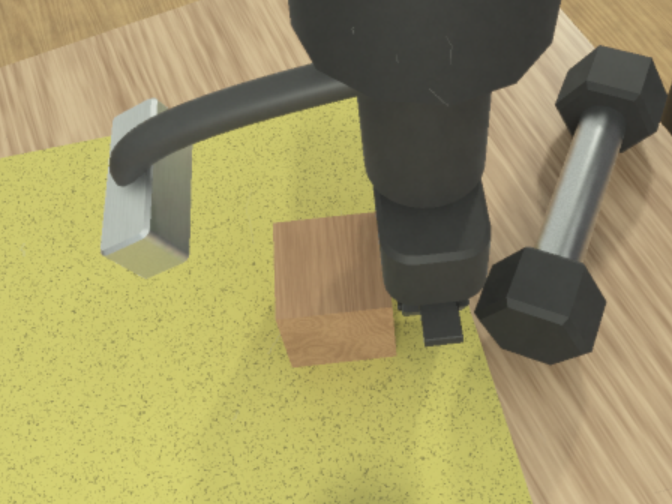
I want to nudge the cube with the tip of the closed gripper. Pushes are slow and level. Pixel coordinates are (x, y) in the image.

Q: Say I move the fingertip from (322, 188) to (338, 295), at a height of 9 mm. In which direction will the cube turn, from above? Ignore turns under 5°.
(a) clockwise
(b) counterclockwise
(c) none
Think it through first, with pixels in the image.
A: In the image, it goes mostly down.
The center of mass is at (335, 290). Projected to the push's height, it's at (339, 307).
The push's line passes through the center of mass.
Pushing down, through the center of mass, slides it with almost no turn.
Answer: c
